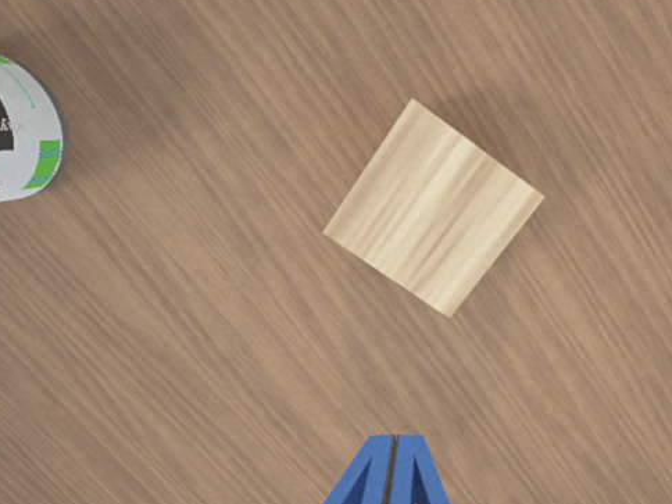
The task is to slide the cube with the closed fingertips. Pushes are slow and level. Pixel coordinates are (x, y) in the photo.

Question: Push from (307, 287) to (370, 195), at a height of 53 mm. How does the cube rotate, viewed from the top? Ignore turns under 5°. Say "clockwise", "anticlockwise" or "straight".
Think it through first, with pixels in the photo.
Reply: In the photo, it goes mostly up.
The center of mass is at (433, 202). Projected to the push's height, it's at (432, 210).
The push's line passes left of the center of mass.
Pushing up, left of the center of mass, turns it clockwise.
Answer: clockwise
